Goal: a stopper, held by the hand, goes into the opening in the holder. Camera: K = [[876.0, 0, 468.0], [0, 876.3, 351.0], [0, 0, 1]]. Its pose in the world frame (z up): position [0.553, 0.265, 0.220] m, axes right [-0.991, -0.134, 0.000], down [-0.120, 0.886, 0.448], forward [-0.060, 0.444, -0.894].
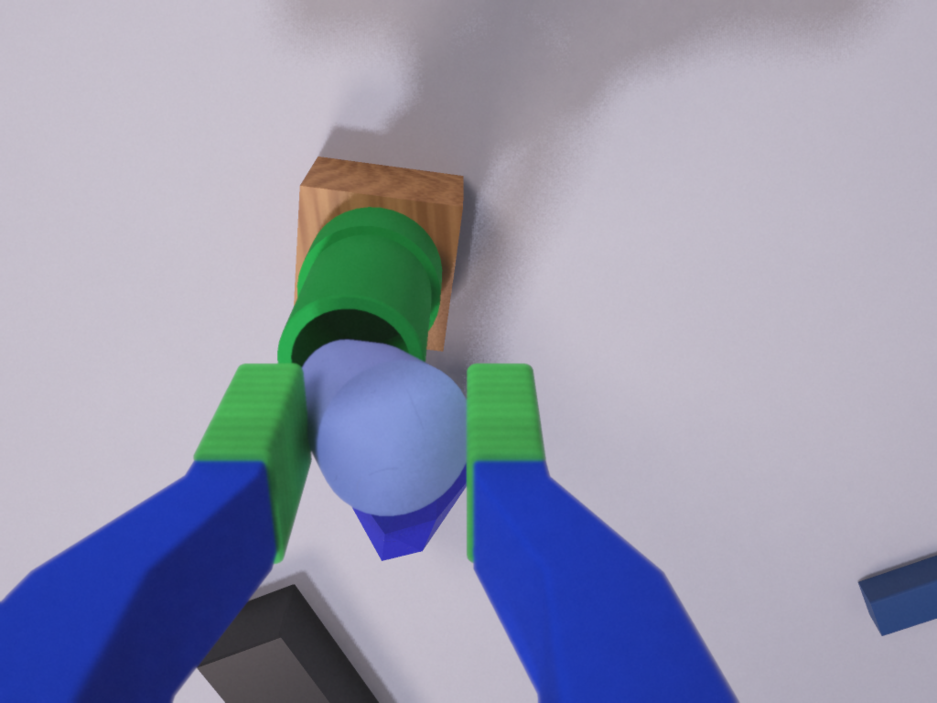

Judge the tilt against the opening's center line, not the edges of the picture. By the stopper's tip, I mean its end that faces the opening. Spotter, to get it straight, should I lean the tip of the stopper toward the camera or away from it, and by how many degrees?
Toward the camera, 19°
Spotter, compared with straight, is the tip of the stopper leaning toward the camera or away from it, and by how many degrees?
Away from the camera, 19°
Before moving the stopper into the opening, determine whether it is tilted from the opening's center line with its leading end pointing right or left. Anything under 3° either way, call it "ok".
left
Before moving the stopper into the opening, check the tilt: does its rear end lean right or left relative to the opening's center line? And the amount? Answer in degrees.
right, 17°
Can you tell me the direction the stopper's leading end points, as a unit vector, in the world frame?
[0.33, 0.27, -0.90]
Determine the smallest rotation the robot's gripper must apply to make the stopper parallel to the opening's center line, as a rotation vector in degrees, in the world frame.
[-16, 20, 0]
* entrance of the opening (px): (351, 363)
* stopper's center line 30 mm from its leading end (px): (392, 434)
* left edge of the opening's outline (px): (292, 348)
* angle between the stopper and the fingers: 25°
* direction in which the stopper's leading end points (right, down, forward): [-0.37, -0.20, 0.91]
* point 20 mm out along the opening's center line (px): (336, 418)
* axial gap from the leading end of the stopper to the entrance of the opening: 9.0 mm
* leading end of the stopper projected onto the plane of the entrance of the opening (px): (350, 363)
